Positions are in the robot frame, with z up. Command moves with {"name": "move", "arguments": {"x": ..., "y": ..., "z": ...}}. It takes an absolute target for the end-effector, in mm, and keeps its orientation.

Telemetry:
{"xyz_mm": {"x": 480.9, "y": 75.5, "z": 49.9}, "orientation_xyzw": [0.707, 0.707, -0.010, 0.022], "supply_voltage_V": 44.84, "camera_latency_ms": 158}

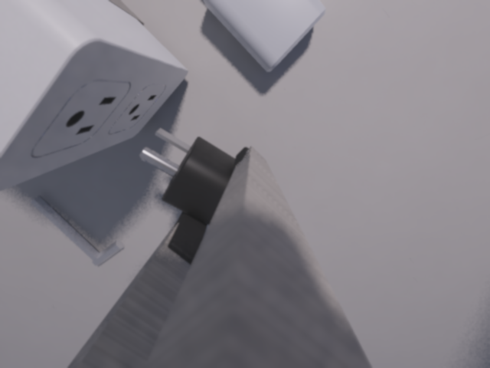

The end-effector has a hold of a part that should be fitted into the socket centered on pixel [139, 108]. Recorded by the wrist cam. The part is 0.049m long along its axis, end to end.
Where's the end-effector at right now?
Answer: {"x": 480.9, "y": 75.5, "z": 49.9}
